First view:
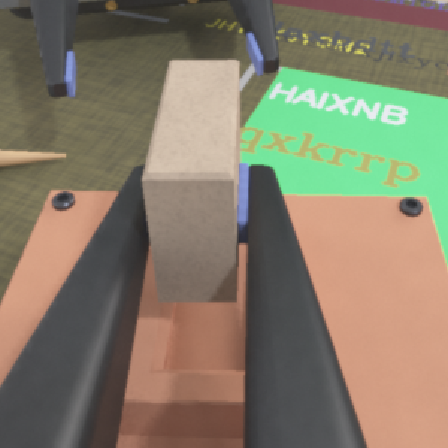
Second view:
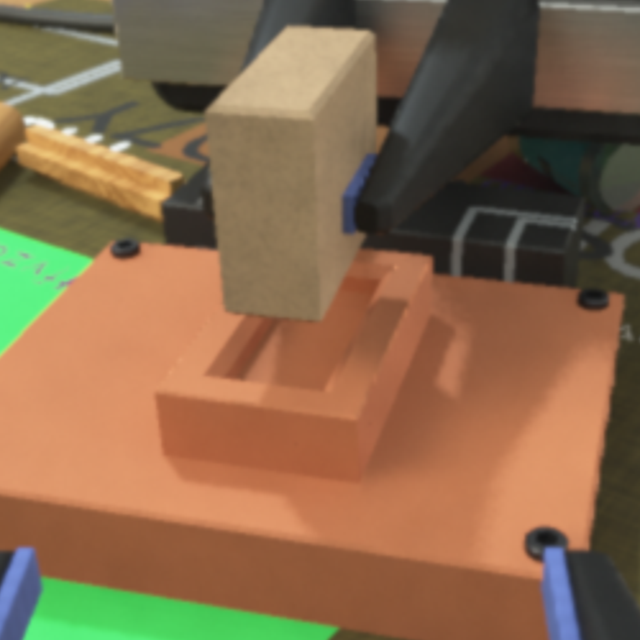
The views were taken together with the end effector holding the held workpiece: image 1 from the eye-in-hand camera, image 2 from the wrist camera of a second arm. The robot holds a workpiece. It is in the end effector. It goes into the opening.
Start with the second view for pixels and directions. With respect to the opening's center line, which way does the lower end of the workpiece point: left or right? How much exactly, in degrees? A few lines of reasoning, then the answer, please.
Lower end at (306, 263)
30 mm back along its center line: (297, 71)
If it were straight, that would be at (297, 70)
The difference has a component of 0.6 px left
At about 7.15 px/mm, that's 0.6 / 7.15 = 0.1 mm
Its back end leans asin(0.1 / 30) = 0° that way
So: 0°
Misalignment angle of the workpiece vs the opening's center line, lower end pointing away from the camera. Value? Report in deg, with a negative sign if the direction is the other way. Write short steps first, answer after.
If it were straight, the workpiece would be seen about 63° from end-on
It's seen about 63° from end-on
Its back end leans 63 - 63 = 0°
So: 0
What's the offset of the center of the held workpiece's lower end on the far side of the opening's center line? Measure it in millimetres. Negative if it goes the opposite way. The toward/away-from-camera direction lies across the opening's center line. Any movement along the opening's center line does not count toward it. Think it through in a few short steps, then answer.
The second view: lower end at (306, 263), opening at (306, 316)
The first view: lower end at (205, 231), opening at (213, 281)
Let g be the gap along the axis, d the offset away from the second view's camera, and s the offset to the right in the second view
s ≈ 0.3 mm
In the second view it looks 8.2 mm out along the axis: 0.87 g + 0.49 d = 8.2
In the first view it looks 10.0 mm out along the axis: 0.63 g - 0.76 d - 0.14 s = 10.0
Solving: g = 11.5 mm, d = -3.7 mm
So: -3.7
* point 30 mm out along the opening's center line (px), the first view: (206, 174)
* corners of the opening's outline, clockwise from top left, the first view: (186, 216), (252, 217), (247, 364), (162, 362)
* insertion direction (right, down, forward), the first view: [0.00, 0.83, 0.55]
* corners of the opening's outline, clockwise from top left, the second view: (294, 260), (381, 269), (321, 383), (220, 370)
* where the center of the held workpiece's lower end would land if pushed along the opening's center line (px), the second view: (309, 327)
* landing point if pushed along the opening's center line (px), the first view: (207, 268)
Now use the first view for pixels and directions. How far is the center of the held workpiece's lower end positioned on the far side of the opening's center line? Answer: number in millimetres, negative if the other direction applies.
3.5
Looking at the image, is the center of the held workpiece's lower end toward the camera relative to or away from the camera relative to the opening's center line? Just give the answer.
away
